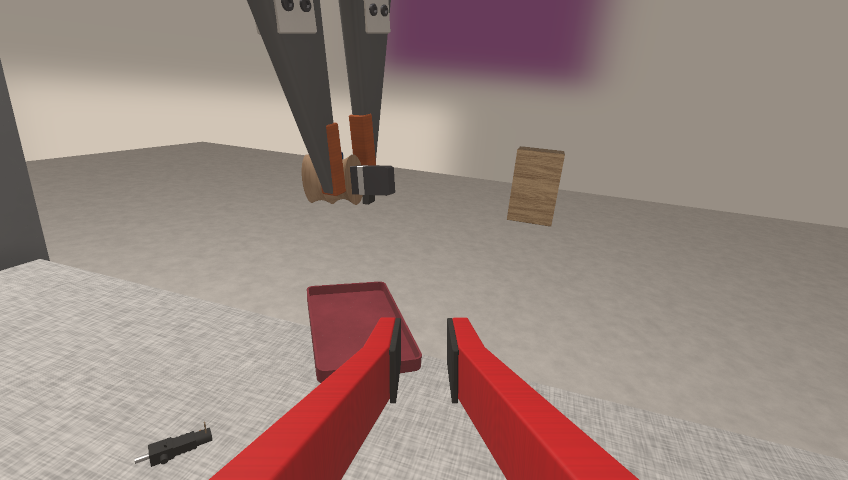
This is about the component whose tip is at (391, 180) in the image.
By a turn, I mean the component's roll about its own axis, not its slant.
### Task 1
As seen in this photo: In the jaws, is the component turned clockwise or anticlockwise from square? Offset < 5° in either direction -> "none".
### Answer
clockwise
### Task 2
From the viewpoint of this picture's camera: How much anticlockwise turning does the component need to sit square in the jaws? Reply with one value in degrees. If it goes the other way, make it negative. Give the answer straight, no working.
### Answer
9
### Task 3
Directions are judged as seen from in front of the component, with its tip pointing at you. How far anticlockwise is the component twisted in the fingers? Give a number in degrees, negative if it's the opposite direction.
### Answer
-9
